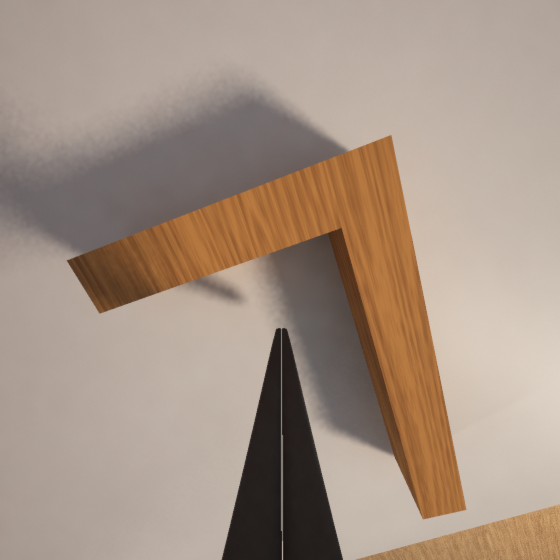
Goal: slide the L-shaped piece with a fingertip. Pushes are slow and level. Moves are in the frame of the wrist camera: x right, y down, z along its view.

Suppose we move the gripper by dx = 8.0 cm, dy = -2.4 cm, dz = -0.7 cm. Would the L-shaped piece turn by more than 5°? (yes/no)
no
